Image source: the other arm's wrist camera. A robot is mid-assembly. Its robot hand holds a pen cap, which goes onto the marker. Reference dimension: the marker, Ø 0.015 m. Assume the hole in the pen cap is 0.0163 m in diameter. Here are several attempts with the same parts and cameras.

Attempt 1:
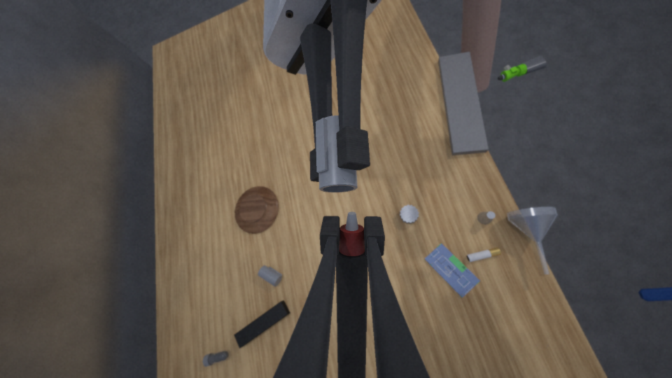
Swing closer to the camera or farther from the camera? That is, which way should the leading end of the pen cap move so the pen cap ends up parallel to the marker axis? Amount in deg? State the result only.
27° farther
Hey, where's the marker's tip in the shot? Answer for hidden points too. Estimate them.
(351, 213)
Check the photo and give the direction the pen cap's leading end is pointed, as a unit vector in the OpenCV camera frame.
[0.04, 0.98, -0.21]
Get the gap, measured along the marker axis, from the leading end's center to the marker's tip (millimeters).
15.5

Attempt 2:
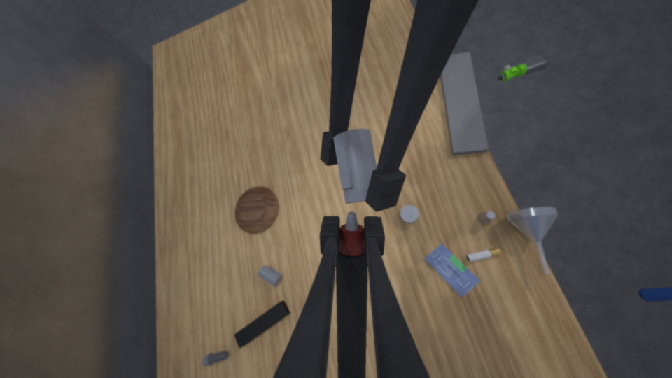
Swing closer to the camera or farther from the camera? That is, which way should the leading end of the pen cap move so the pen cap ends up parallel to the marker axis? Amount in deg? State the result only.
19° farther
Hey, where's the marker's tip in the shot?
(351, 213)
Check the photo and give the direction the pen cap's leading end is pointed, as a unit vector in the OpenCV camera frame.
[0.16, 0.98, -0.08]
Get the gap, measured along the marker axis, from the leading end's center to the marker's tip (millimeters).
8.1
